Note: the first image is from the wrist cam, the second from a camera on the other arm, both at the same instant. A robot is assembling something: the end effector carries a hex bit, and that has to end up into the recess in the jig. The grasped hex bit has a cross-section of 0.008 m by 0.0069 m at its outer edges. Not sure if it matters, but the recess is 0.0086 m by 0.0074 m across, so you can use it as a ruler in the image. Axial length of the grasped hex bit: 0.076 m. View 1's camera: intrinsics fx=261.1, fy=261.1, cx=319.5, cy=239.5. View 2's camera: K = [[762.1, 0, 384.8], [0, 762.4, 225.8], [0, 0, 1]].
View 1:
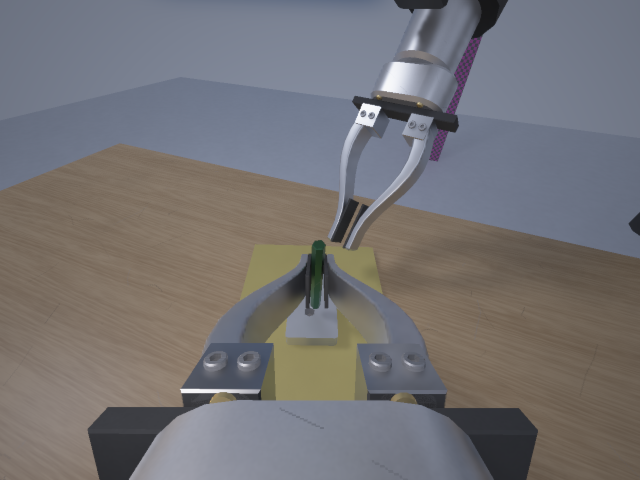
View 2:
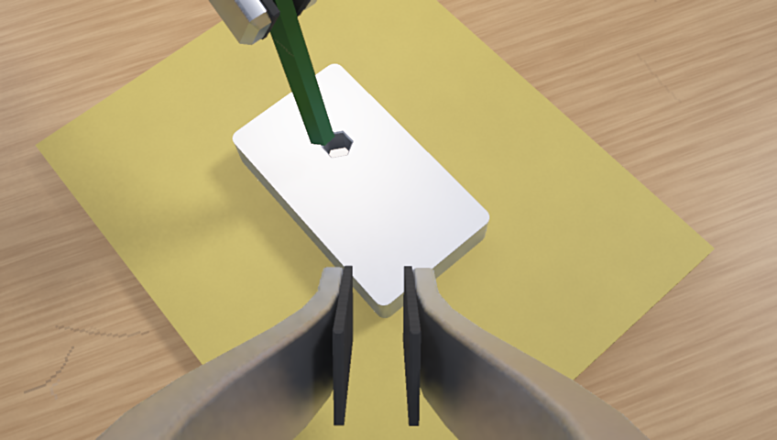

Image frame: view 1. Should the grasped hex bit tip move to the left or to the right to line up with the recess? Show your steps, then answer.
Leading end at (315, 305), recess at (309, 311)
Gap along the axis ≈ 9.4 mm
Pushed straight in, it lands at (315, 311)
Its miss has a component of 5.4 px to the right
Scale that way ≈ 1.24 px/mm
Offset = 5.4 / 1.24 = 4.4 mm
=> Left

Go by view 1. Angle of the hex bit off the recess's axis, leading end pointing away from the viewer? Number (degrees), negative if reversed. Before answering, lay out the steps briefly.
Leading end at (315, 305)
50 mm back along its center line: (317, 270)
If it were straight, that would be at (317, 260)
The difference has a component of 8.7 px toward the viewer
At about 1.15 px/mm, that's 8.7 / 1.15 = 7.6 mm
Its rear end leans asin(7.6 / 50) = 9° that way, so its leading end points away from the viewer
=> 9

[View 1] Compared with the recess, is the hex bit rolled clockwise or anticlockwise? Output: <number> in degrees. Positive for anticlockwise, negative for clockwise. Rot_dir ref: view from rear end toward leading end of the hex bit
-24
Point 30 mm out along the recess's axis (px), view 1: (310, 288)
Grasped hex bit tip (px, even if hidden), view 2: (321, 135)
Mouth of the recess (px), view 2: (337, 144)
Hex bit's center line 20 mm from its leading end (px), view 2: (305, 88)
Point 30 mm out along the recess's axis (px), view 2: (326, 84)
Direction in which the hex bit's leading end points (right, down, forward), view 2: [0.13, 0.49, 0.86]
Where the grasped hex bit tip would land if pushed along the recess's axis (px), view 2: (325, 152)

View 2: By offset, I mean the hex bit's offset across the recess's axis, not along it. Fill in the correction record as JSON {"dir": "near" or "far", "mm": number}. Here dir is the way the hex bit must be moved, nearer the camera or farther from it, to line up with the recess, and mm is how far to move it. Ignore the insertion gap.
{"dir": "far", "mm": 2.0}
